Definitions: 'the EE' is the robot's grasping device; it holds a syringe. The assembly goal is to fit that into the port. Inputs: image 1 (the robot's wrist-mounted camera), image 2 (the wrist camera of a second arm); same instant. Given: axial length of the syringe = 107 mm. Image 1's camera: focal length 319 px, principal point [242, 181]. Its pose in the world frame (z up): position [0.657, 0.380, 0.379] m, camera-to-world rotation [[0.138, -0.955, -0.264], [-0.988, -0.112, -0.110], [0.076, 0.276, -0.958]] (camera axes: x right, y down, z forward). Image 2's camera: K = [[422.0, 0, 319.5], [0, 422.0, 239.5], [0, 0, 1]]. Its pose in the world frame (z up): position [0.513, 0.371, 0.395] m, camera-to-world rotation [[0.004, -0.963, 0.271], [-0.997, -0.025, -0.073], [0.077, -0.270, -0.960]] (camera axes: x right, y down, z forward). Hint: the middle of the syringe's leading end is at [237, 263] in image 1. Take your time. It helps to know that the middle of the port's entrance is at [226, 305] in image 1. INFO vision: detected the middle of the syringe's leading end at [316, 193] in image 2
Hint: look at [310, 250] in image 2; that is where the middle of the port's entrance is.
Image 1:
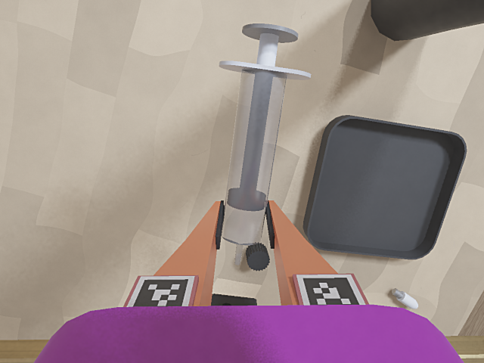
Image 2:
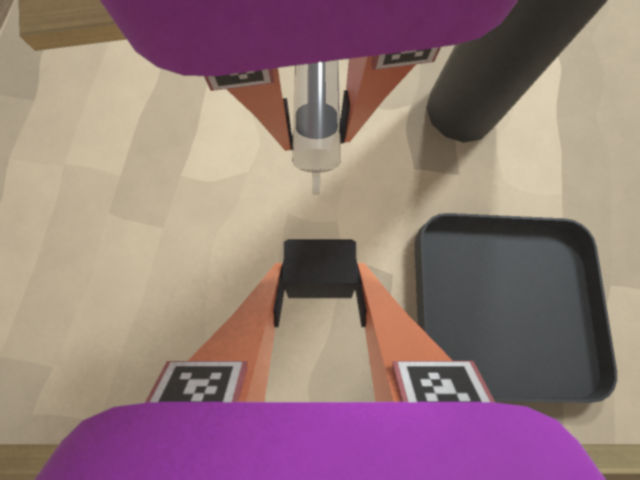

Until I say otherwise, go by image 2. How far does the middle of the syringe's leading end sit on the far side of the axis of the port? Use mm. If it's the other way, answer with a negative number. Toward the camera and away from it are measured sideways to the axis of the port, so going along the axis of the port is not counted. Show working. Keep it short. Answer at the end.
Image 2: tip at [316, 193], port at [310, 250]
Image 1: tip at [237, 263], port at [226, 305]
Let g be the gap along the axis, d the offset away from image 2's camera, and s the offset to the right in image 2
s ≈ 2.2 mm
In image 2 it looks 22.6 mm out along the axis: 0.95 g - 0.3 d = 22.6
In image 1 it looks 19.9 mm out along the axis: 0.83 g + 0.55 d + 0.03 s = 19.9
Solving: g = 23.8 mm, d = 0.1 mm
So: +0.1
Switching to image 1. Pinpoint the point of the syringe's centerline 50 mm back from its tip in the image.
[251, 164]
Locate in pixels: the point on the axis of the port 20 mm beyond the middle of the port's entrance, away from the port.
[231, 270]
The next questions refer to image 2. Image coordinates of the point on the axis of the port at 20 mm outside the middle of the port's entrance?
[310, 202]
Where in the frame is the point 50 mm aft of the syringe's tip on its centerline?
[316, 88]
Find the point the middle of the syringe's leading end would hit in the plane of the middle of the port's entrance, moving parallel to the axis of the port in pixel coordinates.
[316, 250]
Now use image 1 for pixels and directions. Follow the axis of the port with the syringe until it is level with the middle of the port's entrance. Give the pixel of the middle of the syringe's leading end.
[231, 306]
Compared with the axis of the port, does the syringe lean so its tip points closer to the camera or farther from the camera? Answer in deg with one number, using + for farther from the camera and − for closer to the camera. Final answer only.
0
